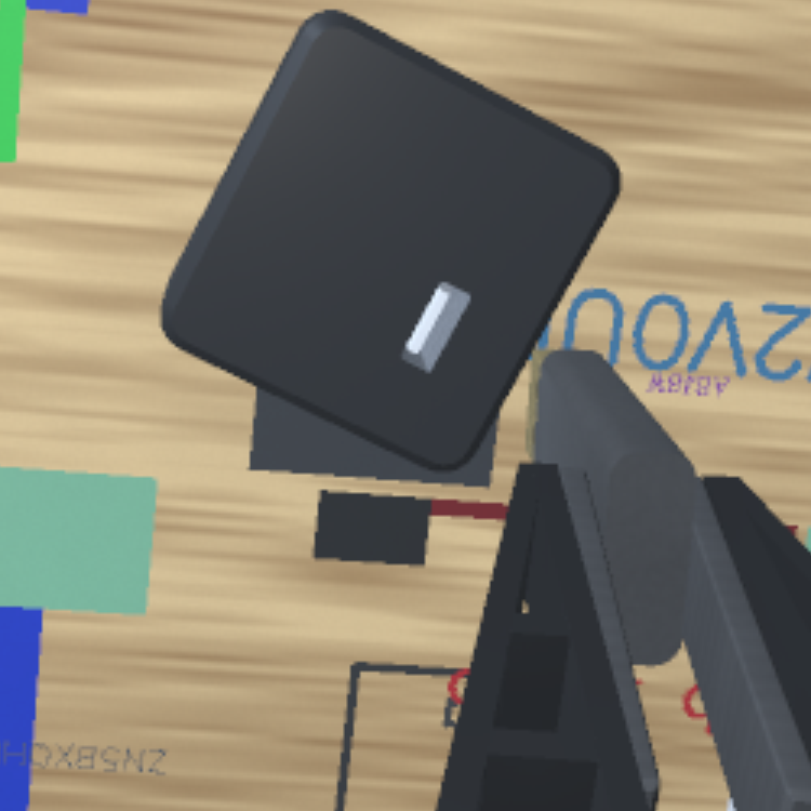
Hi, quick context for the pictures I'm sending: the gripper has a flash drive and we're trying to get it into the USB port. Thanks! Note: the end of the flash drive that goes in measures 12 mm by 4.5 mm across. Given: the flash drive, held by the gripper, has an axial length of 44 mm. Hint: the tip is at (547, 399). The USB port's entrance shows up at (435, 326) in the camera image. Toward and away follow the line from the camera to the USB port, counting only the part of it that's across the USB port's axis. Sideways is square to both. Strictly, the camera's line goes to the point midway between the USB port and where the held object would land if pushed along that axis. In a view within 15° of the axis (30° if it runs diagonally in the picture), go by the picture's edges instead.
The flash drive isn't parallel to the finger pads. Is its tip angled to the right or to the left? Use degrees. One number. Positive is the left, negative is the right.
3.4
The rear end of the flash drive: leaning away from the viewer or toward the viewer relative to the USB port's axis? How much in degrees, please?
1.3 deg toward
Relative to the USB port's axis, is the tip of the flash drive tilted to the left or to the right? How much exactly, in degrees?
1.1 deg right
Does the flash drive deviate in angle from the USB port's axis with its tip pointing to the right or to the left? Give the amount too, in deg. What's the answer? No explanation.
1.1 deg right
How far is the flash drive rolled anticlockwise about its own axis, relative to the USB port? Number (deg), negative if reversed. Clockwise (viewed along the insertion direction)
25.0
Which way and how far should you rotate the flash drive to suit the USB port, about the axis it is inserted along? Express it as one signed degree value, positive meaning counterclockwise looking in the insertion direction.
-25.0°
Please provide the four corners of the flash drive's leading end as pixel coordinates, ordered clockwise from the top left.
(531, 348), (570, 349), (563, 450), (524, 449)
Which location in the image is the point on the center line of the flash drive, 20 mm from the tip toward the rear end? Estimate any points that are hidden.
(584, 459)
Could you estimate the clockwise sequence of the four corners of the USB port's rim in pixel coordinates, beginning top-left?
(441, 280), (472, 295), (429, 372), (399, 357)
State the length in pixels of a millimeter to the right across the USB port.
7.3
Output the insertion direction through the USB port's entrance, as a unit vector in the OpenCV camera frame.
[-0.07, -0.16, 0.98]
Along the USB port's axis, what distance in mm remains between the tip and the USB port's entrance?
33.5 mm
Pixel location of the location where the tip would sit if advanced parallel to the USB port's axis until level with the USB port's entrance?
(496, 325)
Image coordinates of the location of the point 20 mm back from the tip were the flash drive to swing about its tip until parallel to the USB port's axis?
(589, 461)
